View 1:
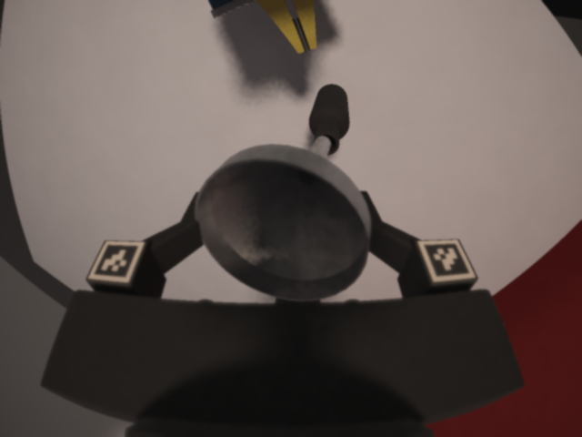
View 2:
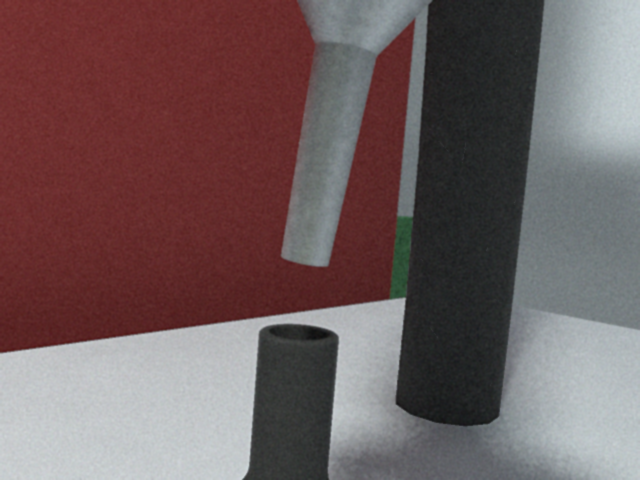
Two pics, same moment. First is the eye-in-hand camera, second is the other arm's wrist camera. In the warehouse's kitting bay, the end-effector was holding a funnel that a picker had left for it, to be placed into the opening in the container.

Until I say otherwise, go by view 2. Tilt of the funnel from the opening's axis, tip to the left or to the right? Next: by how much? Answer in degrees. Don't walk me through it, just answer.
6 deg left
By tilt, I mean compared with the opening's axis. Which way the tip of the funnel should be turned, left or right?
It should be turned to the right.
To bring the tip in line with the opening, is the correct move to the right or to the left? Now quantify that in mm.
0 mm
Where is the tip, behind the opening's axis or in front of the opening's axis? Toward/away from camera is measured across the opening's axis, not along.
in front
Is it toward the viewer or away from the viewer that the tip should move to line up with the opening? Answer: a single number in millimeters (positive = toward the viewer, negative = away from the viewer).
-7
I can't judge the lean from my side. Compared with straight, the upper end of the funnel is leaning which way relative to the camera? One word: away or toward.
toward
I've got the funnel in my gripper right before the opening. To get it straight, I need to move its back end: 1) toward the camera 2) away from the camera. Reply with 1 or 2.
2
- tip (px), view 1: [322, 143]
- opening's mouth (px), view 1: [326, 144]
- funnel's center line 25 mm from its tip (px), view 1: [313, 163]
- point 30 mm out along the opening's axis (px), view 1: [323, 166]
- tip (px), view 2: [304, 260]
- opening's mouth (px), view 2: [299, 332]
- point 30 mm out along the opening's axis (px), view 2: [311, 176]
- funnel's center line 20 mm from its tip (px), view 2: [326, 150]
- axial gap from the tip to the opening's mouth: 15 mm
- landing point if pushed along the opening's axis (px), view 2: [298, 341]
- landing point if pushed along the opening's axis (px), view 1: [324, 134]
